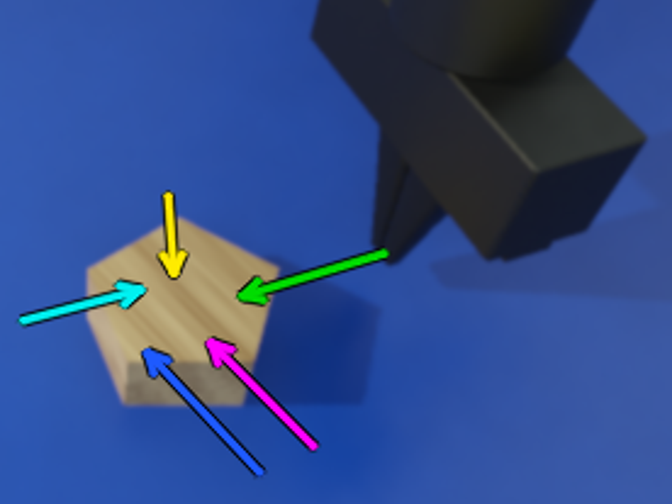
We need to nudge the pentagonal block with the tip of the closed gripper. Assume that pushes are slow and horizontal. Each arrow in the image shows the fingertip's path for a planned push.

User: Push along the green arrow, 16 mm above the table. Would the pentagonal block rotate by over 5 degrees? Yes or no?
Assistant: No
